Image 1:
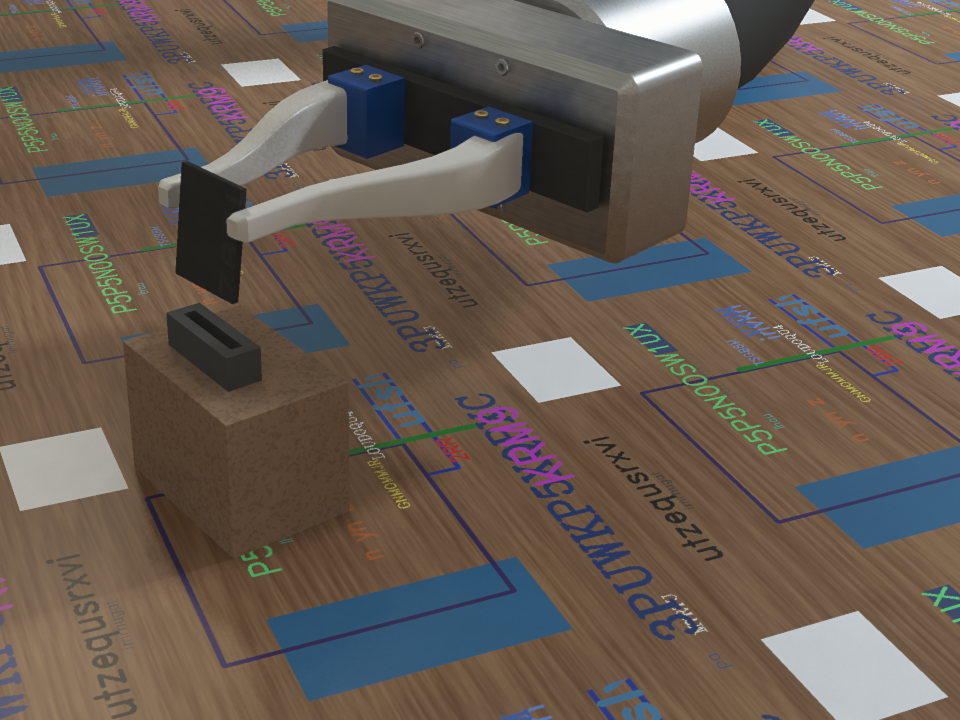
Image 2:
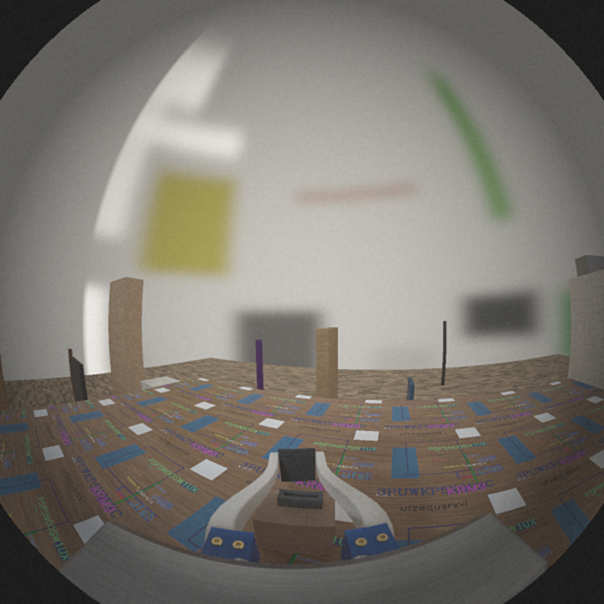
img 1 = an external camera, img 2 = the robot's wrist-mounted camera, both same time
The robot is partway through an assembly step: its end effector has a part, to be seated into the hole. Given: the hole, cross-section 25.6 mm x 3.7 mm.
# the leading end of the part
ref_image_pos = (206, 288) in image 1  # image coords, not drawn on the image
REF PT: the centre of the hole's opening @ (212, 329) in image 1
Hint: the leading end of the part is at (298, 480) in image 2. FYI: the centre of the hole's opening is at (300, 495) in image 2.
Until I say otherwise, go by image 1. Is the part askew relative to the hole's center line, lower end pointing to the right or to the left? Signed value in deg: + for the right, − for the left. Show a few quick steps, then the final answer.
Lower end at (206, 288)
30 mm back along its center line: (213, 182)
If it were straight, that would be at (200, 184)
The difference has a component of 13.3 px to the right
At about 3.91 px/mm, that's 13.3 / 3.91 = 3.4 mm
Its top leans asin(3.4 / 30) = 7° that way, so its lower end points to the left
Final answer: -7
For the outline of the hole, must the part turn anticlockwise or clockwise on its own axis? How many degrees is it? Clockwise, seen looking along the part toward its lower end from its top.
clockwise, 9°
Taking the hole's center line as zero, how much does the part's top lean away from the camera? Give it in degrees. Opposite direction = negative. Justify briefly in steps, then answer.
If it were straight, the part would be seen about 64° from end-on
It's seen about 67° from end-on
Its top leans 67 - 64 = 3° further from the camera, so its lower end points nearer to the camera
Final answer: 3
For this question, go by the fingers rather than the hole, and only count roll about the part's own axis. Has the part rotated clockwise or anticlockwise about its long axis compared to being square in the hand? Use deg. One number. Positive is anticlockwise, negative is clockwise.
0
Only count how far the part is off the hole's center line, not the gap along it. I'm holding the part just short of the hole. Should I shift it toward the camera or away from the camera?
I should shift it away from the camera.
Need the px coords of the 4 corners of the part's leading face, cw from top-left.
(175, 273), (181, 272), (238, 303), (232, 304)
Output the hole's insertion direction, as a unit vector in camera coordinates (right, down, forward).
[-0.03, 0.87, 0.49]
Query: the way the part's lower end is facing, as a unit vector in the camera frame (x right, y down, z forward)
[-0.13, 0.90, 0.41]
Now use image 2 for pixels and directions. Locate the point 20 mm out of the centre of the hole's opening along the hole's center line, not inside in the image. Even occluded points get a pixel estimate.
(300, 476)
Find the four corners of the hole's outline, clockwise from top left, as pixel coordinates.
(283, 492), (318, 494), (318, 497), (282, 495)
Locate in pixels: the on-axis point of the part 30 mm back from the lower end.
(296, 451)
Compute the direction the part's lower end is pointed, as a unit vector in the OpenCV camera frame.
[0.03, 1.00, 0.04]
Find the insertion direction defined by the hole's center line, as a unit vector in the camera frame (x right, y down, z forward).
[0.01, 1.00, -0.08]
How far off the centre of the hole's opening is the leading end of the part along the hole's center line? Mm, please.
13.8 mm
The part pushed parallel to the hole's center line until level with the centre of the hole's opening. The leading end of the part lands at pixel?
(298, 493)
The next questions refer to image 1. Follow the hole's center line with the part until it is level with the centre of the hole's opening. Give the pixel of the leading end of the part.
(209, 333)
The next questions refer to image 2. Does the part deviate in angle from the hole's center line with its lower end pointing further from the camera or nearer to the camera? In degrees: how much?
further, 7°
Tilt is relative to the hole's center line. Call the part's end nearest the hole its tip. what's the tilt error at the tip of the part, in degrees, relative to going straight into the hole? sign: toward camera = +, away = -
-7°
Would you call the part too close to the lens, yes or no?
No
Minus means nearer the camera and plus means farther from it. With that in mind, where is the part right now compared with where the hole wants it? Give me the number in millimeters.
+2.2 mm
